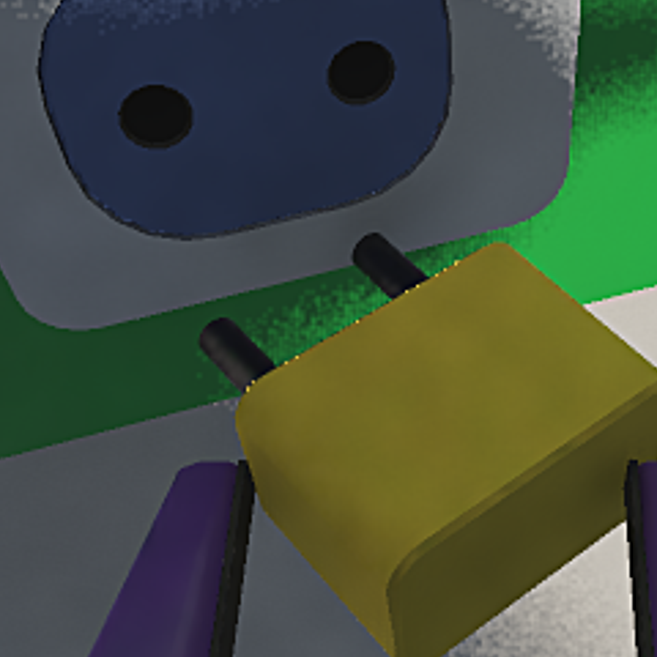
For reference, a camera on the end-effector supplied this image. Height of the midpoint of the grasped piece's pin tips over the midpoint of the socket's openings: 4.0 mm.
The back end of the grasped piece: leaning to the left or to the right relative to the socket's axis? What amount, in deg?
Right, 20°
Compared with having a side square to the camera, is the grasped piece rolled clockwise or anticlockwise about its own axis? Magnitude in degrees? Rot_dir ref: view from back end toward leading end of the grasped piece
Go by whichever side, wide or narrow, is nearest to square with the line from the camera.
Clockwise, 24°
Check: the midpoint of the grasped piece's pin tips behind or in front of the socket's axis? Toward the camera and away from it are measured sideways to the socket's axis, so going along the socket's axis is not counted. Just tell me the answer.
Behind
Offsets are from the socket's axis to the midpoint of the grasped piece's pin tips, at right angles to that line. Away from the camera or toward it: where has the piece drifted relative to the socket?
Away from it
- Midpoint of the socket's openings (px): (260, 95)
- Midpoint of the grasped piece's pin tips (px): (292, 289)
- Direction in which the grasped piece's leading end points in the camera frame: [-0.64, -0.65, 0.41]
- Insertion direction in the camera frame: [-0.33, -0.80, 0.50]
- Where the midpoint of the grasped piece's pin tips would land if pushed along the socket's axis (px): (283, 263)
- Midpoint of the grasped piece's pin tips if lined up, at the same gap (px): (271, 122)
